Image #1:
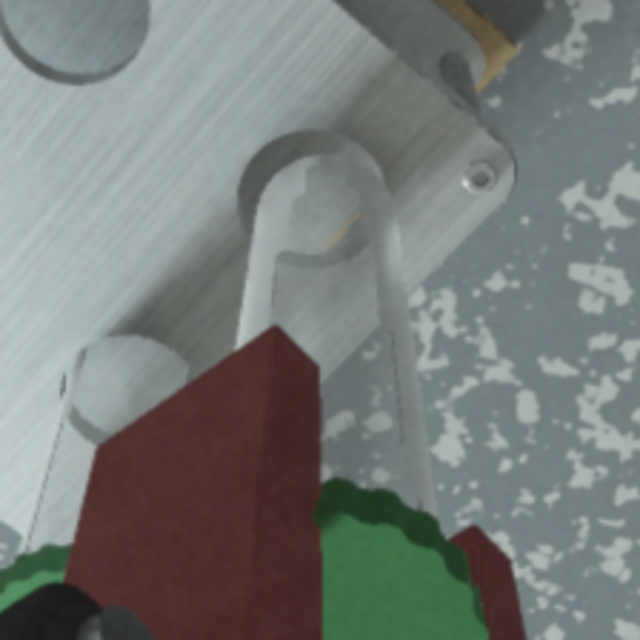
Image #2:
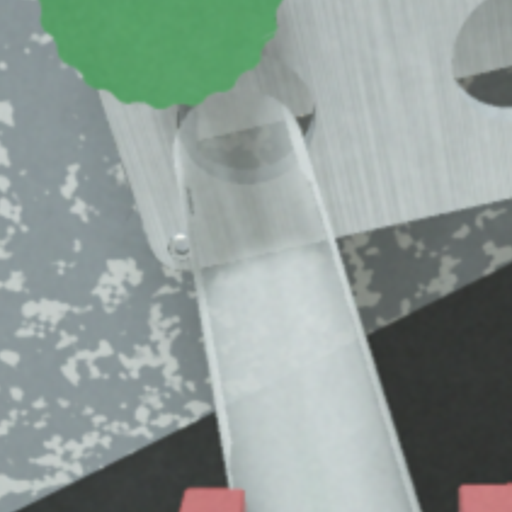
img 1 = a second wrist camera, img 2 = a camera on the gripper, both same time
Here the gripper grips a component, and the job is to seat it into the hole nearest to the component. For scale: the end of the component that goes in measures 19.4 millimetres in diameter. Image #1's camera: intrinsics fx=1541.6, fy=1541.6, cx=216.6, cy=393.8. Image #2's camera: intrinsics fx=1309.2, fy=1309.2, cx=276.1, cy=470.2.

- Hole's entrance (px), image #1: (311, 200)
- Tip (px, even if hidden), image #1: (326, 221)
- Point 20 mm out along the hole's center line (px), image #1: (311, 260)
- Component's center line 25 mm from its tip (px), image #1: (325, 279)
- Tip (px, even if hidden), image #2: (237, 146)
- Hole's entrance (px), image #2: (246, 121)
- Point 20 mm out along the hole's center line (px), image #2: (250, 181)
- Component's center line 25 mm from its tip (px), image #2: (259, 237)
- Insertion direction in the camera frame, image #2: [-0.05, -0.64, 0.77]
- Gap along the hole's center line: 6.0 mm
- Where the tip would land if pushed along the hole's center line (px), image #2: (236, 129)
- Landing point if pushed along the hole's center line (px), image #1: (325, 204)

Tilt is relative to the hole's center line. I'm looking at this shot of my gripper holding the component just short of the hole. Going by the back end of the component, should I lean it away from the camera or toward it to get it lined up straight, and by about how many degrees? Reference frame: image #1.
Away from the camera, 6.6°

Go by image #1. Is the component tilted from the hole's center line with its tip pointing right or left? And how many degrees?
0.4 deg right

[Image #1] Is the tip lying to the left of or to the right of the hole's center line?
Right

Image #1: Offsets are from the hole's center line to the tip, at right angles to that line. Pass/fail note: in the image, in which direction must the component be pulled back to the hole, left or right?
Left

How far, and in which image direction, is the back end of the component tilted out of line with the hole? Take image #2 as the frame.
5.4° to the right

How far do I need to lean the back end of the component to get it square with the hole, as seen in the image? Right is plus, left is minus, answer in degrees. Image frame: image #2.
-5.4°

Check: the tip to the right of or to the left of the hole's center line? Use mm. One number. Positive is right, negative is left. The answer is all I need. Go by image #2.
-1.6
